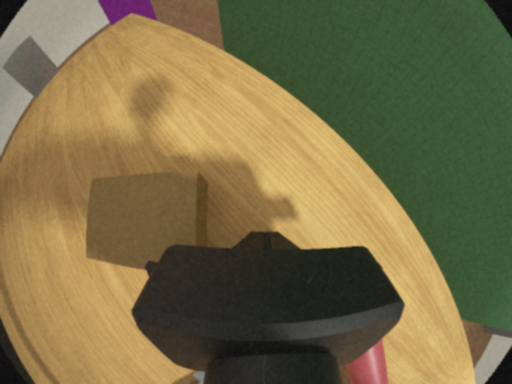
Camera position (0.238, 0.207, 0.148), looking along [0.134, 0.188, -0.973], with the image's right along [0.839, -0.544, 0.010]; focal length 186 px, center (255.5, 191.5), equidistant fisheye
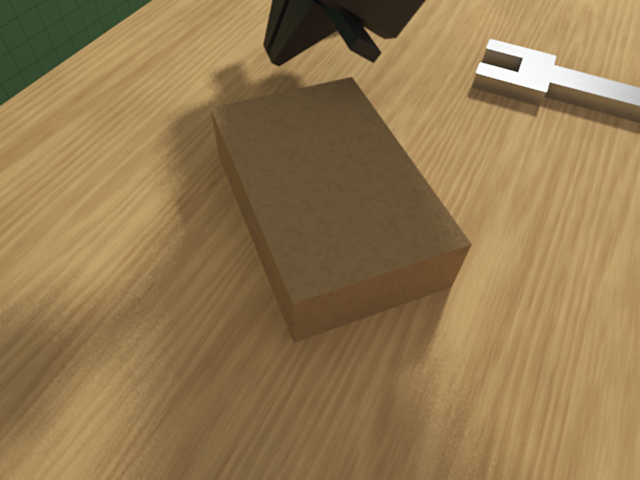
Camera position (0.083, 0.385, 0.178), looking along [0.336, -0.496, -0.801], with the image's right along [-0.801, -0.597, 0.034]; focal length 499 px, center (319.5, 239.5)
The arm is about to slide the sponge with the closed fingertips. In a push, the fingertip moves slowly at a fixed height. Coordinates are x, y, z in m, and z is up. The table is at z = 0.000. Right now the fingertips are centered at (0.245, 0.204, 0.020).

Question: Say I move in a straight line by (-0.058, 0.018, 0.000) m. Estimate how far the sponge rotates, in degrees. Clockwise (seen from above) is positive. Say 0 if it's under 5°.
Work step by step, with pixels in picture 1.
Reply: The push goes from (264, 233) to (182, 254).
In picture 1, it goes mostly left.
The center of mass is at (140, 222).
The push's line passes below the center of mass.
Pushing left, below the center of mass, turns it clockwise.
Answer: 18
